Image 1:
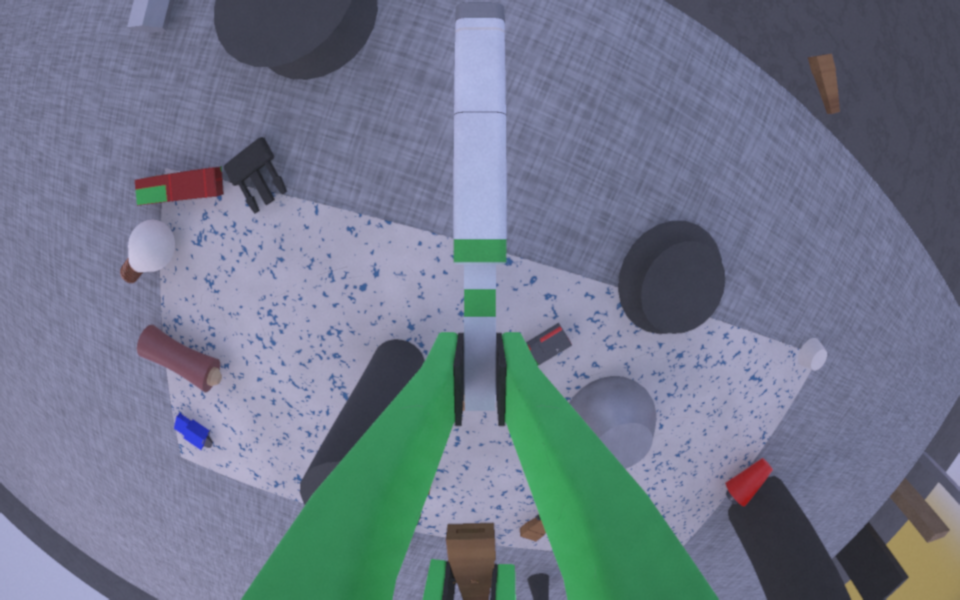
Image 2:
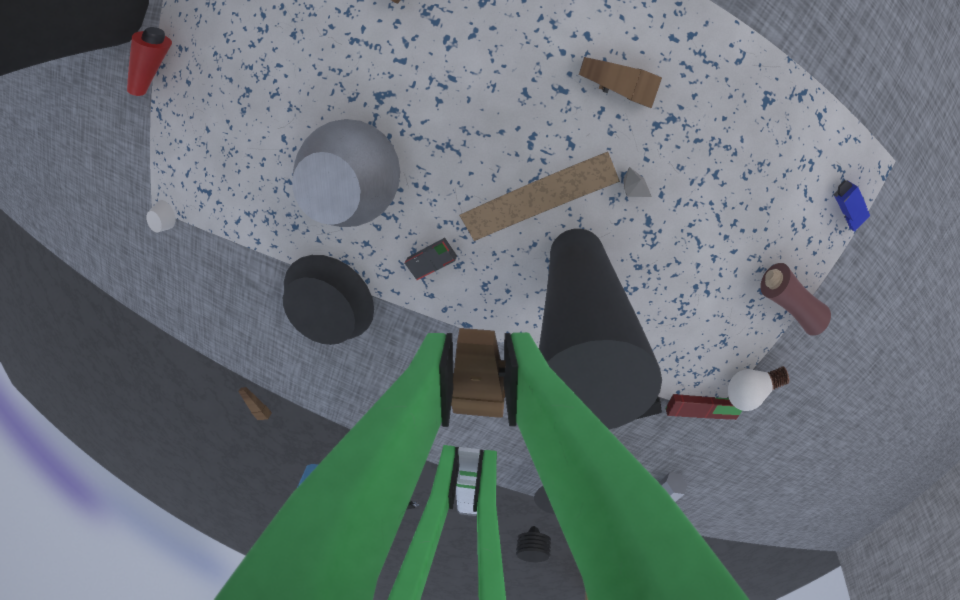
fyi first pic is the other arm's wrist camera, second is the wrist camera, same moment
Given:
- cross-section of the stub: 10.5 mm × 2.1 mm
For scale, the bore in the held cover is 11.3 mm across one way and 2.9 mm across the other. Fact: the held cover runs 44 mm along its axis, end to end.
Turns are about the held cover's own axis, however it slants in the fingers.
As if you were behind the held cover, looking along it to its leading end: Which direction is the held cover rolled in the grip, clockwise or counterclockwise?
Clockwise
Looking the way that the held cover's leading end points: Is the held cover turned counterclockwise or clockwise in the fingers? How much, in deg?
7° clockwise
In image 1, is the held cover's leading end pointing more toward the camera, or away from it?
Toward
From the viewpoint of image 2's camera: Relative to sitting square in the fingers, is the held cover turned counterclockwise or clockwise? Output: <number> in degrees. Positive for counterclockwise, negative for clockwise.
-7
